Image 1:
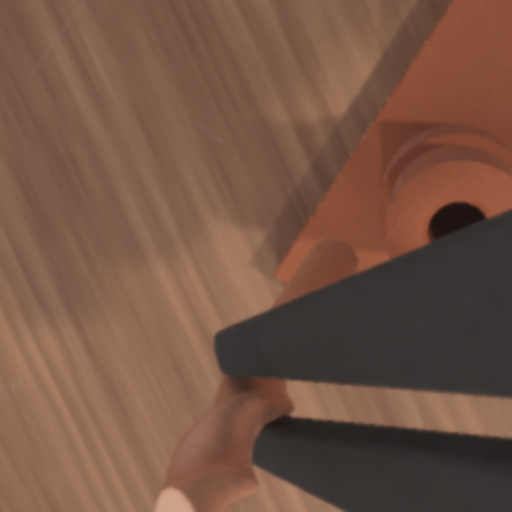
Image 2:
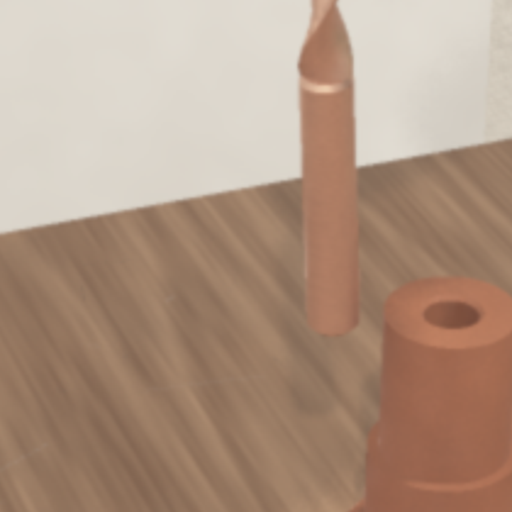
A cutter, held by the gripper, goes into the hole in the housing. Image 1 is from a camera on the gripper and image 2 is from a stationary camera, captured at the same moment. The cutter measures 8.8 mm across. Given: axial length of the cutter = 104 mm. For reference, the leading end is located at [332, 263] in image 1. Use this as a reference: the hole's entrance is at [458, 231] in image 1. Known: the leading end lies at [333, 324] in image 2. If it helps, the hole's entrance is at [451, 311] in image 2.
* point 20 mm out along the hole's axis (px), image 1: [462, 254]
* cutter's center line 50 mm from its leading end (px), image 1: [283, 350]
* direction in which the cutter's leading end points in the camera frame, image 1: [0.36, -0.27, 0.89]
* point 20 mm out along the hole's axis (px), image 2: [457, 207]
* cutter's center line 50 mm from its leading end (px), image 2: [325, 57]
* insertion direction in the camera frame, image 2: [-0.06, 0.90, 0.43]
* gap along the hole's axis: 0.4 mm
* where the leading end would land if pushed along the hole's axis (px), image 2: [333, 325]
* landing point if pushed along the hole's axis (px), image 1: [332, 263]
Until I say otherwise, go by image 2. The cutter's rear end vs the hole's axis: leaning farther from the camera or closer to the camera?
closer
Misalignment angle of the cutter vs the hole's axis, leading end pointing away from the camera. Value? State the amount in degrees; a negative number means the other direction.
2
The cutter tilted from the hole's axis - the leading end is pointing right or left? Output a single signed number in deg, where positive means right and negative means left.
3
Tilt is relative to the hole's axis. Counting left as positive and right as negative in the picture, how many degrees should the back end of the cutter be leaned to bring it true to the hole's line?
-3°
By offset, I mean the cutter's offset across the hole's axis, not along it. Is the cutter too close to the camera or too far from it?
Too close
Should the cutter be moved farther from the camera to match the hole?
Yes
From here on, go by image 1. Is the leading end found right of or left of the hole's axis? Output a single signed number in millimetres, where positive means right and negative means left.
-19.4
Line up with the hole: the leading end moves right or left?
right
